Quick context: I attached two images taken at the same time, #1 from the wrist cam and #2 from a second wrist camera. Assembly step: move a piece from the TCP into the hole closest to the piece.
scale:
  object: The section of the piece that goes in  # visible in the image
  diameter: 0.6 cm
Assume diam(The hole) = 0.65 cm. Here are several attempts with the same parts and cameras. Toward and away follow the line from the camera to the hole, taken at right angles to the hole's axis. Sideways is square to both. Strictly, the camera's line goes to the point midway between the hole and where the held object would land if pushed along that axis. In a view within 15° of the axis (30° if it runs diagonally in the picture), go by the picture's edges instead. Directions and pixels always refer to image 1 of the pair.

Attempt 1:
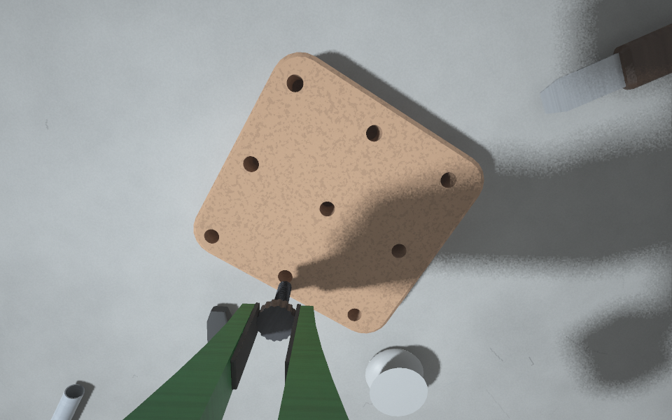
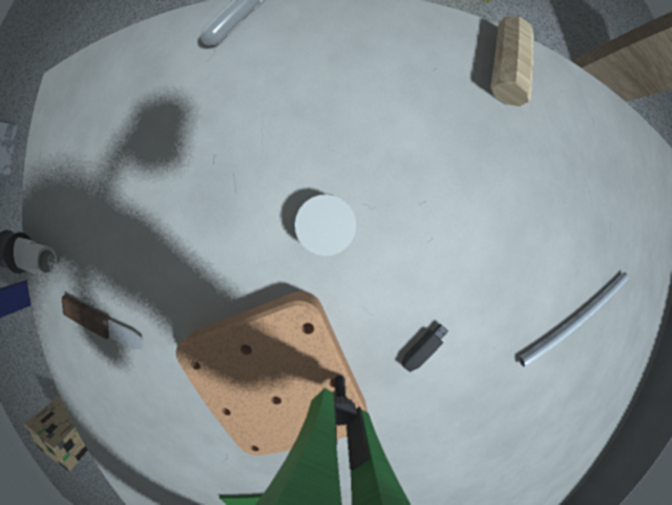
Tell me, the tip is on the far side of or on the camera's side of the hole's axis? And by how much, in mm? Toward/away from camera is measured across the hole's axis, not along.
4.1 mm to the far side

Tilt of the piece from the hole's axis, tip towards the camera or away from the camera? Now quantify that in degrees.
1.4 degrees away

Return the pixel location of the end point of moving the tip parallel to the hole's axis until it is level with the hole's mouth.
x=285, y=285

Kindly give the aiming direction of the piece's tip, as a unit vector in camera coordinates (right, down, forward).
[-0.02, -0.23, 0.97]

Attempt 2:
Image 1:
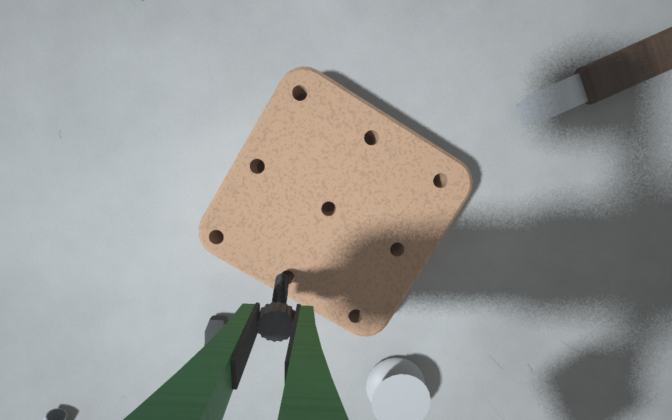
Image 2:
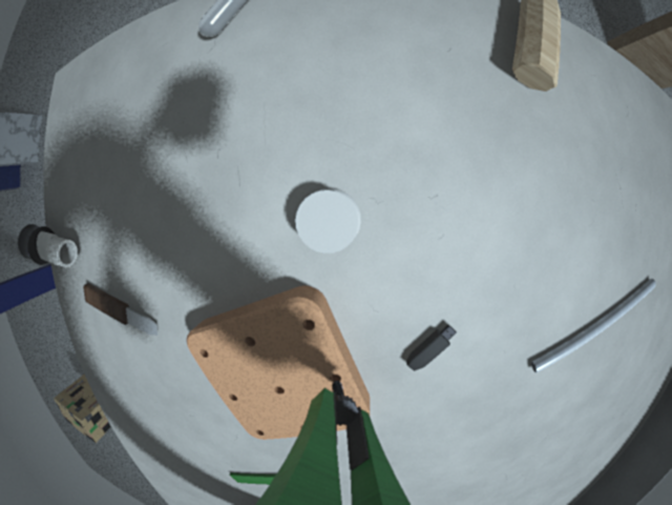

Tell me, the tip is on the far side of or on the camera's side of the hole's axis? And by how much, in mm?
0.1 mm to the camera's side

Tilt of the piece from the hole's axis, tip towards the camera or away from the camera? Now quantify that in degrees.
16.2 degrees towards

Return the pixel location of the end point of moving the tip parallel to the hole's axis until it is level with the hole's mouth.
x=283, y=276

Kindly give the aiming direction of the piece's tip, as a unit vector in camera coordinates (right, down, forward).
[-0.06, -0.40, 0.91]

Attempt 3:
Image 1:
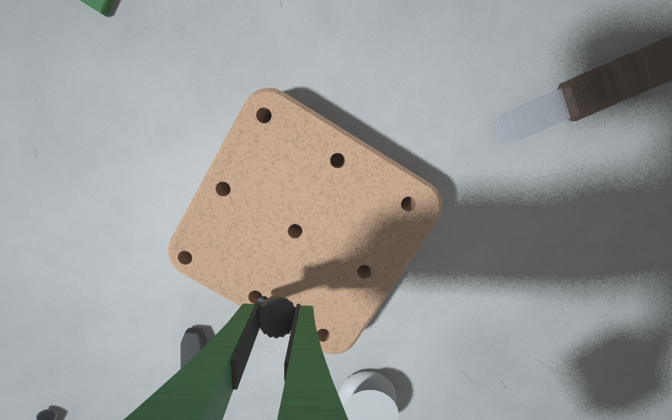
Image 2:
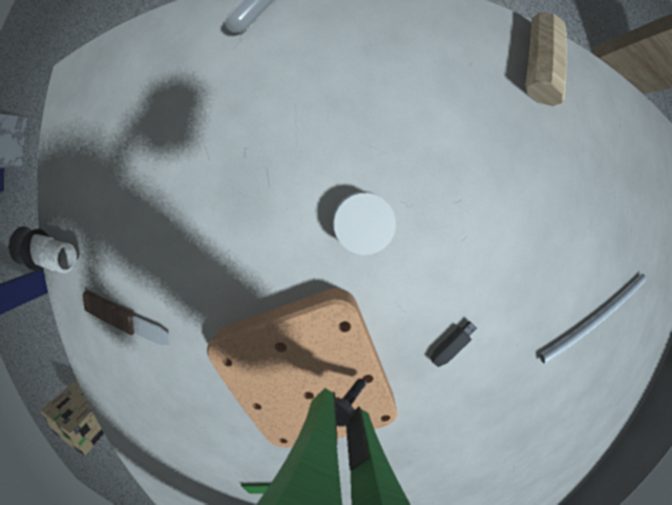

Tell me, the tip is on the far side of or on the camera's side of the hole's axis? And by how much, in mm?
2.4 mm to the camera's side

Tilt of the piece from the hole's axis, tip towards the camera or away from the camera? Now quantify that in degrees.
22.3 degrees away

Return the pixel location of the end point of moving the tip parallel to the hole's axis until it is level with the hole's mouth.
x=265, y=296

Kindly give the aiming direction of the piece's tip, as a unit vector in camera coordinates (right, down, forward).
[-0.38, 0.07, 0.92]

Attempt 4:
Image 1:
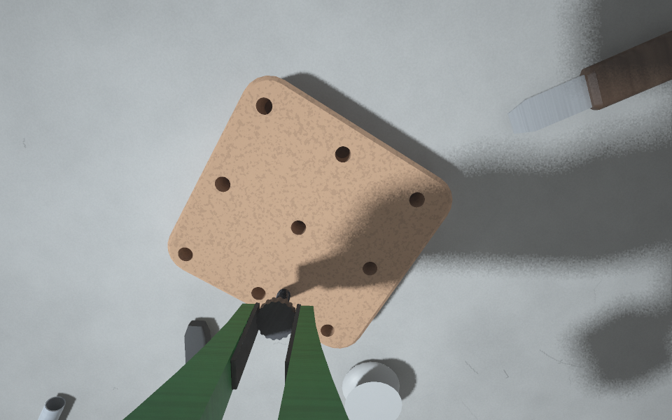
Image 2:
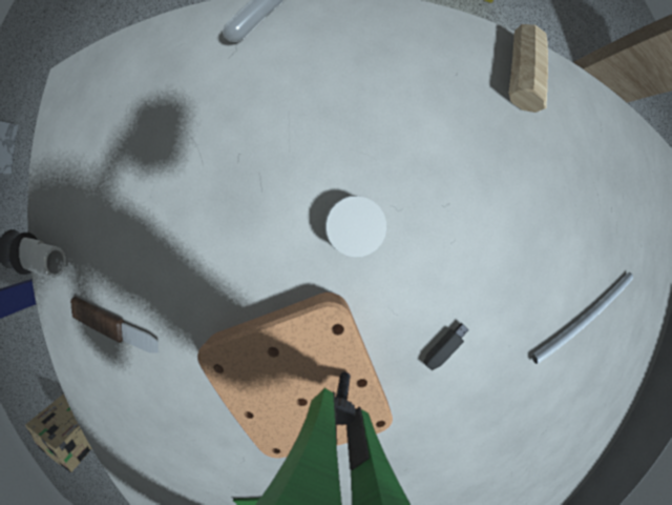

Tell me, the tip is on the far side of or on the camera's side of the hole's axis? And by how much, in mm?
4.4 mm to the camera's side

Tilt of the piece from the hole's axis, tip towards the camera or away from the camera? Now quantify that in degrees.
10.8 degrees away

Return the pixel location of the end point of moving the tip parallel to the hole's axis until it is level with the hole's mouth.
x=284, y=293

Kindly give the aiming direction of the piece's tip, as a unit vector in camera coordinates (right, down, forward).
[-0.04, -0.07, 1.00]

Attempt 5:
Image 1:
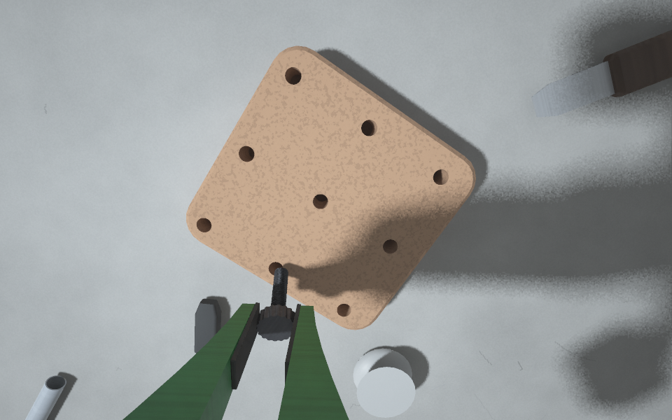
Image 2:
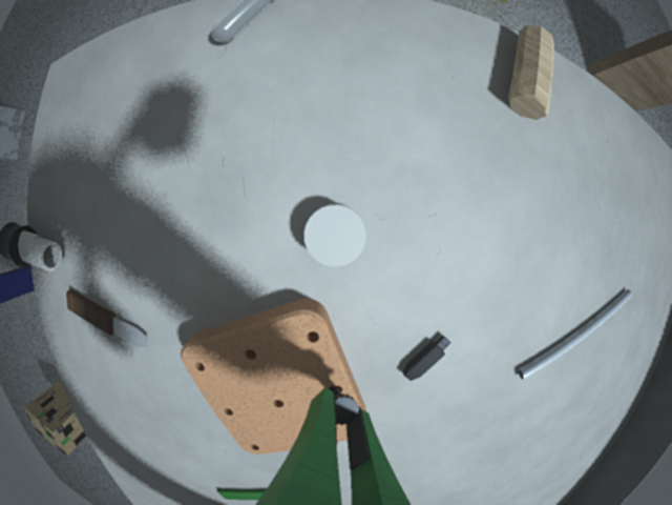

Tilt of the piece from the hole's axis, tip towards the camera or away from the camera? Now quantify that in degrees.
17.9 degrees towards

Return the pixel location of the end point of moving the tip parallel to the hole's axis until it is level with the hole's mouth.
x=282, y=269

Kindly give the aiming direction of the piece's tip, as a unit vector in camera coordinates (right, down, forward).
[-0.06, -0.54, 0.84]
